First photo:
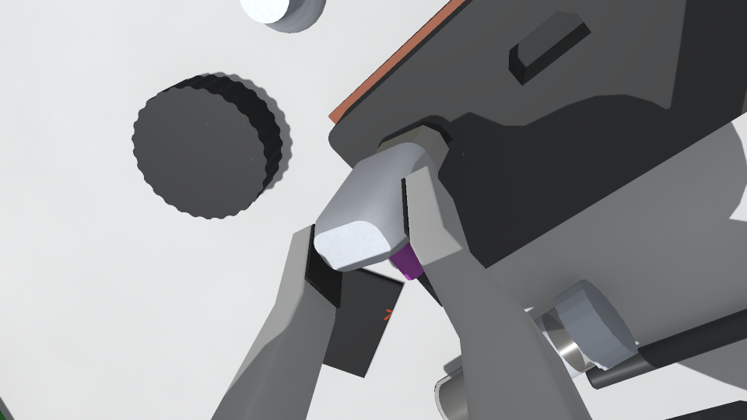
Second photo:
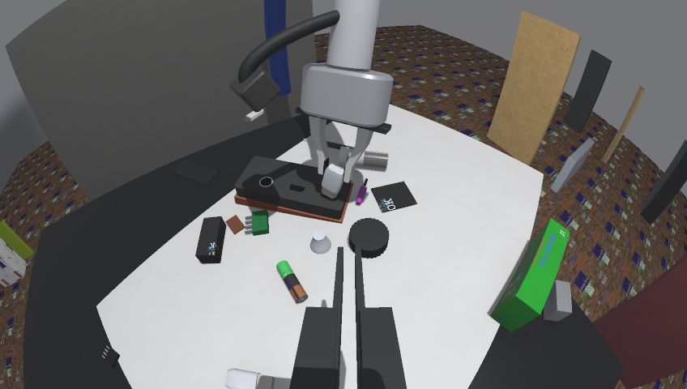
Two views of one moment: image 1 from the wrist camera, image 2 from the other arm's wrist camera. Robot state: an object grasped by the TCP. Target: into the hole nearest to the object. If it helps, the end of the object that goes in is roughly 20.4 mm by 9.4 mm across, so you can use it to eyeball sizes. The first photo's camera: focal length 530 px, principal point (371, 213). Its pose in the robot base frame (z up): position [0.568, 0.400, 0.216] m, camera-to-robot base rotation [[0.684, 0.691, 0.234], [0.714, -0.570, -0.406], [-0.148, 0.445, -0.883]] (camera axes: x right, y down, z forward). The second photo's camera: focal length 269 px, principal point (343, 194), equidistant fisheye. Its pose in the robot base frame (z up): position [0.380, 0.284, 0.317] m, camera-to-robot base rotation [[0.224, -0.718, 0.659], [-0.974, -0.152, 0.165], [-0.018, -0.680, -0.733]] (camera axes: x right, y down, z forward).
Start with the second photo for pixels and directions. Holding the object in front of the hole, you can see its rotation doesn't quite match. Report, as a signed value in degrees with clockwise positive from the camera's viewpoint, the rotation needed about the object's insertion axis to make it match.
-12.1 degrees

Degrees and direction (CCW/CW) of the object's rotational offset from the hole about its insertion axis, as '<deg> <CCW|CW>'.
12.1 CW

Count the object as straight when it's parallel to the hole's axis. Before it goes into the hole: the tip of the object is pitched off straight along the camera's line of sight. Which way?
Away from the lens

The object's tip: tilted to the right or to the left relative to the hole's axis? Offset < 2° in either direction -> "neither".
Left

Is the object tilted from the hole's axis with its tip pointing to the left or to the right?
Left

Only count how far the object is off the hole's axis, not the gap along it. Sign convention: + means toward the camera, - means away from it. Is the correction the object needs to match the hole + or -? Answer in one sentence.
The correction is -.

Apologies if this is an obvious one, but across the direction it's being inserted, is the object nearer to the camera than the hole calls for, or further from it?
nearer

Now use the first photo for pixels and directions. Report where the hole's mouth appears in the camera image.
(415, 148)

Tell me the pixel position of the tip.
(410, 147)

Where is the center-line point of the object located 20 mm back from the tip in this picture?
(388, 184)

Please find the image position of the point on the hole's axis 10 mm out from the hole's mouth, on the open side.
(410, 162)

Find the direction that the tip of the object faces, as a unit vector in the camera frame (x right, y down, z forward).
[0.34, -0.57, 0.74]

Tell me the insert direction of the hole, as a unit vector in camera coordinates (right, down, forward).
[0.20, -0.49, 0.85]

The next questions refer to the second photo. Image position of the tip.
(328, 193)

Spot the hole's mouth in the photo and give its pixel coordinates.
(329, 195)

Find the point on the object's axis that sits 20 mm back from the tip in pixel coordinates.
(331, 183)

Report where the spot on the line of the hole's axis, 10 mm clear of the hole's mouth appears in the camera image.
(330, 190)

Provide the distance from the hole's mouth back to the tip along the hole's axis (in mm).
5.4

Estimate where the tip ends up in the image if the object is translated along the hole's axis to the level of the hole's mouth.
(328, 196)

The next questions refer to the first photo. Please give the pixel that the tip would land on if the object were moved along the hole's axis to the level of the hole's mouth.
(413, 140)

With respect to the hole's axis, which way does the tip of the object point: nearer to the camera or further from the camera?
Nearer
